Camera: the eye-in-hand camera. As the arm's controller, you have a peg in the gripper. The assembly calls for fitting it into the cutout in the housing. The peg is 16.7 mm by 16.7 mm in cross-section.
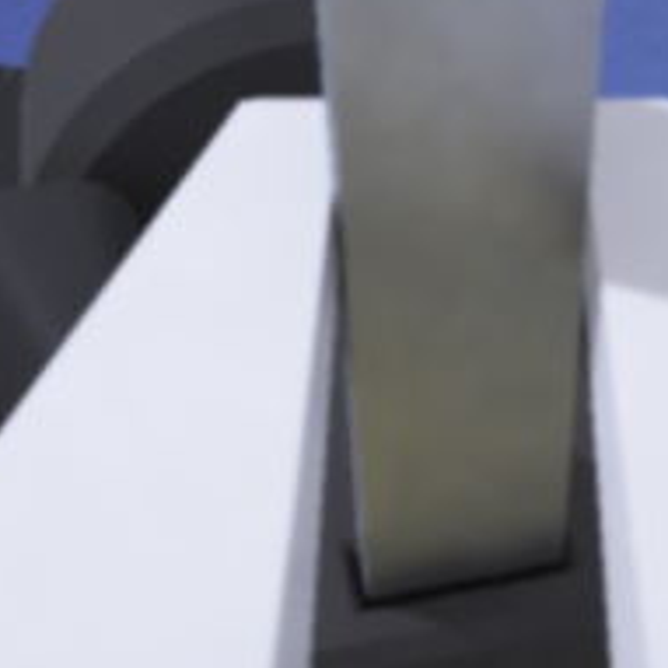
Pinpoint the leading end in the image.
(444, 501)
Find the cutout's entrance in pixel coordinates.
(444, 500)
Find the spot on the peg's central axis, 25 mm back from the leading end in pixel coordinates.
(442, 301)
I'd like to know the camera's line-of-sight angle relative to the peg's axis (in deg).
37.2 degrees
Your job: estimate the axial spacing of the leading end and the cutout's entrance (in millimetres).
0.2 mm
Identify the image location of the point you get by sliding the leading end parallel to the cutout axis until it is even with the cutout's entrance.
(445, 502)
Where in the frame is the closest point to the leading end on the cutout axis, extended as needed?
(444, 499)
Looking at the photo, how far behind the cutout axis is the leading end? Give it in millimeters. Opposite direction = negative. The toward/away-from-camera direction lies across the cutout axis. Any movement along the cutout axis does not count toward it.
-0.2
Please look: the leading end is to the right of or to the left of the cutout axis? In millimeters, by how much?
0.0 mm
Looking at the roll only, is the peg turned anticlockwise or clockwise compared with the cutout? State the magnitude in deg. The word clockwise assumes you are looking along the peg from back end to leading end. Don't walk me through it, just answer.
0.0 degrees
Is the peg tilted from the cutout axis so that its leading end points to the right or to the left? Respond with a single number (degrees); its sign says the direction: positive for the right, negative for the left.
0.1
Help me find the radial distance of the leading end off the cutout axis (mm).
0.2 mm
